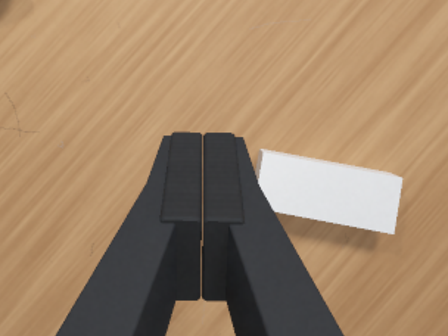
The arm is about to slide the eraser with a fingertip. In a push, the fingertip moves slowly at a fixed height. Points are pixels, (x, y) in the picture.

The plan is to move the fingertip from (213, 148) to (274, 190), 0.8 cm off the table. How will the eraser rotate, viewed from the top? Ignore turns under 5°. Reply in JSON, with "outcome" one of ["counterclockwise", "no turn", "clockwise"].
{"outcome": "counterclockwise"}
